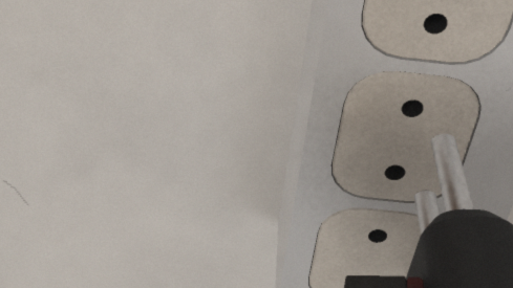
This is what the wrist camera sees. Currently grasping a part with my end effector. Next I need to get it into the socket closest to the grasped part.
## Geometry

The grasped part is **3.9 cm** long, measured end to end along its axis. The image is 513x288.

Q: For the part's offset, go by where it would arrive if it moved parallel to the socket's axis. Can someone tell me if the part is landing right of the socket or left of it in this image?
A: It's landing right of it.

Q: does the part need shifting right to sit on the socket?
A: no

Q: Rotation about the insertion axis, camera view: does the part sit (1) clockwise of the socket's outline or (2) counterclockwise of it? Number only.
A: 2

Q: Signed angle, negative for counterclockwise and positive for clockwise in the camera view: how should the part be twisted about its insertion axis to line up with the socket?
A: 6°

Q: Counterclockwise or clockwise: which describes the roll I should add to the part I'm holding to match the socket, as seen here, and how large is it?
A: Clockwise, 6°.

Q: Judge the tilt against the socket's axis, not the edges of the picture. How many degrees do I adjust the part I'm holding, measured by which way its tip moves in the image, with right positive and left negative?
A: -3°

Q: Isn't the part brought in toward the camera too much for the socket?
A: Yes

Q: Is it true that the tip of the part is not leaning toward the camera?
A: No

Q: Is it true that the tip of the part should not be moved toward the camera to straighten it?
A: Yes
